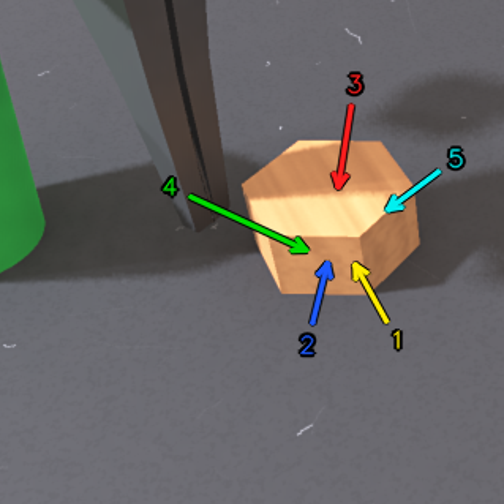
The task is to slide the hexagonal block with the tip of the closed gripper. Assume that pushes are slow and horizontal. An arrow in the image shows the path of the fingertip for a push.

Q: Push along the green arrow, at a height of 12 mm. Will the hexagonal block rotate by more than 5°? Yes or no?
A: Yes

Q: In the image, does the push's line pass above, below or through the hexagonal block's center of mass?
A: Below it

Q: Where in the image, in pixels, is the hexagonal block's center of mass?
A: (332, 215)

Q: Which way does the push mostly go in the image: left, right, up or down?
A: right

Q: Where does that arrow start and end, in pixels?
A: From (190, 196) to (306, 250)
